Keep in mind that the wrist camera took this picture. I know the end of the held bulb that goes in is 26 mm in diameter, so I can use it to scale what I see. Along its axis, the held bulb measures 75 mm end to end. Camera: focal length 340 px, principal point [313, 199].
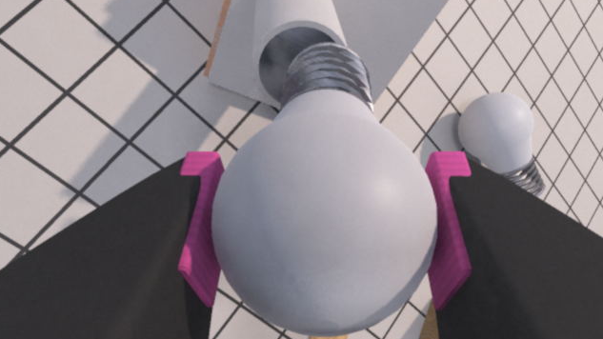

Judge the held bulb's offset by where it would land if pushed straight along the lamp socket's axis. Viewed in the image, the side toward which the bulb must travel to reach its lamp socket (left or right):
Left
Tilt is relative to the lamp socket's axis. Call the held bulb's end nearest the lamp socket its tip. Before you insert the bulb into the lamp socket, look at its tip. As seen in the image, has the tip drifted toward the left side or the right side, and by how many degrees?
The right side, 7 degrees
